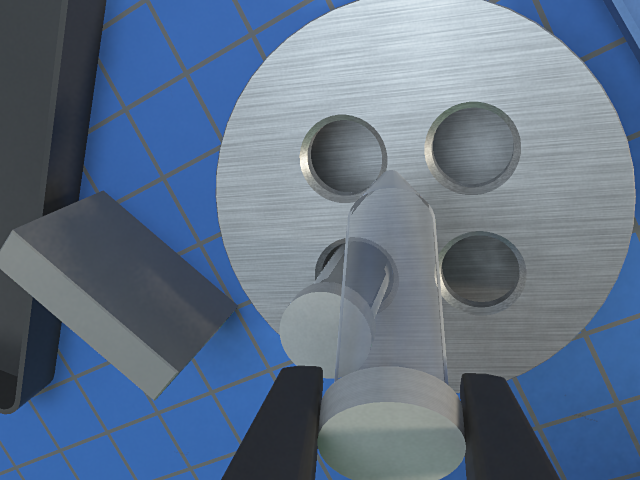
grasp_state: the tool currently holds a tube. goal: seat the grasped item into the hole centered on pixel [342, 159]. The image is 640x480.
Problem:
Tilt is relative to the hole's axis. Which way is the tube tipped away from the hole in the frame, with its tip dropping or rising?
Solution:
rising
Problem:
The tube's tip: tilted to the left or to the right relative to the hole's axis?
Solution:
Left
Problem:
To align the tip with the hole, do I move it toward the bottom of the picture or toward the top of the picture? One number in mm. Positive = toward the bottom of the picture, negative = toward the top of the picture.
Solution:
2.3
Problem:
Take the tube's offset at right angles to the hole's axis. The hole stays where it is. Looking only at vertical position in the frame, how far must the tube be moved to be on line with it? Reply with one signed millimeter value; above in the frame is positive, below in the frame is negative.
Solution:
-2.3 mm
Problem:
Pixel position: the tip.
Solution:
[391, 178]
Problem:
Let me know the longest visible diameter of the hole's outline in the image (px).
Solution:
77 px
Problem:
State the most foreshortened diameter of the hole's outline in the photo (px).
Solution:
74 px
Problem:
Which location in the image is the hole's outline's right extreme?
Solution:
[381, 161]
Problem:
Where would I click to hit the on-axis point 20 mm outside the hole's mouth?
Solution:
[328, 172]
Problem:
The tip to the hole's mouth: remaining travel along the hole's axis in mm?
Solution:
33.3 mm
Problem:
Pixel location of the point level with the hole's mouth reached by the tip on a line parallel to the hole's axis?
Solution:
[406, 155]
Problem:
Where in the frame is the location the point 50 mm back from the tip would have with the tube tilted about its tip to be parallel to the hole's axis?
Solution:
[355, 232]
